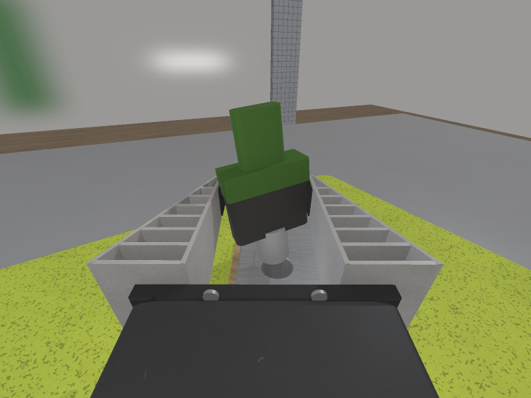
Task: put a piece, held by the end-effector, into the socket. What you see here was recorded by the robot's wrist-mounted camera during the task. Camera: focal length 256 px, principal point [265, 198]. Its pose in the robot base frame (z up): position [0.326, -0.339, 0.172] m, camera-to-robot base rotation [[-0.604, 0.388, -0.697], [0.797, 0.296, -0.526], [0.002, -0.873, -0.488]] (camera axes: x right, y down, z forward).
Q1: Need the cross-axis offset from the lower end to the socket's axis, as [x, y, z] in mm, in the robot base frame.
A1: [-3.3, 0.8, 0.0]

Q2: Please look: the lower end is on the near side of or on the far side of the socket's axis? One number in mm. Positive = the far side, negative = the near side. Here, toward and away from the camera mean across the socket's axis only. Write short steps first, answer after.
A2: Lower end at [273, 254], socket at [277, 266]
Gap along the axis ≈ 12.9 mm
Pushed straight in, it lands at [273, 268]
Its miss has a component of 2.3 px to the near side
Scale that way ≈ 1.05 px/mm
Offset = 2.3 / 1.05 = 2.2 mm
Answer: -2.2

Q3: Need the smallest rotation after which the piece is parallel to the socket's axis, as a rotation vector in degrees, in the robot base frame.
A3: [-5, -4, 0]

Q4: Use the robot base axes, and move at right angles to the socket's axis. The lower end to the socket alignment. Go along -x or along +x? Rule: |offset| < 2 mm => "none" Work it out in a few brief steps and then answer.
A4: Move right ≈ 2.5 mm, along [-0.56, 0.83, 0.00]
Move to the far side ≈ 2.2 mm, along [-0.83, -0.56, 0.00]
x: 2.5 × -0.56 + 2.2 × -0.83 = -3.2 mm
Answer: -x

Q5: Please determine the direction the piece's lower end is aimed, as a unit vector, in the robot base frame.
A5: [-0.07, 0.09, -0.99]

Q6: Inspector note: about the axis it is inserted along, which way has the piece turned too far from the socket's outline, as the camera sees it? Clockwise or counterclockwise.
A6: counterclockwise

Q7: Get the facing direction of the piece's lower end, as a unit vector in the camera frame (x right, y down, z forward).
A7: [0.11, 0.87, 0.49]

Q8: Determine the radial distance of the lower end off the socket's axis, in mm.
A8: 3.4 mm
